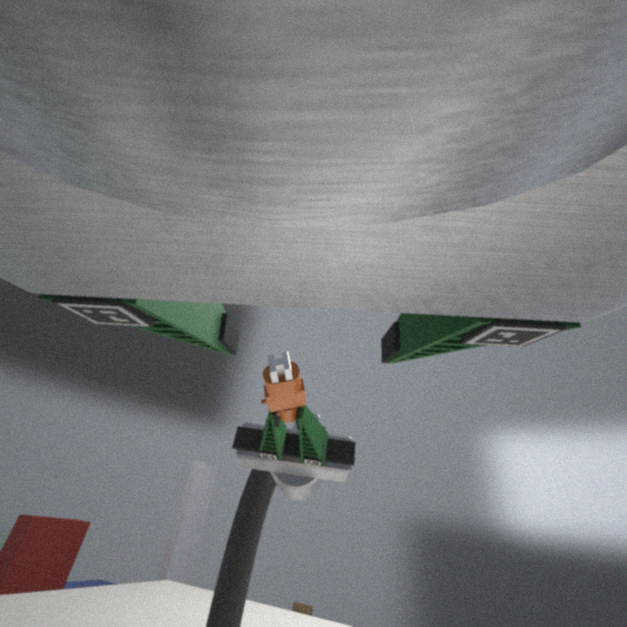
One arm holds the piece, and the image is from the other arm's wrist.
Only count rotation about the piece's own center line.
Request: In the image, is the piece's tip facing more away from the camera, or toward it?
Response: Toward
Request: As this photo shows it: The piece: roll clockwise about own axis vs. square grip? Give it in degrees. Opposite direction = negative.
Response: -19
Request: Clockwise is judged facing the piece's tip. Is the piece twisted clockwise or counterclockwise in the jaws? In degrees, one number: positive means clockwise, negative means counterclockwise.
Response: -19
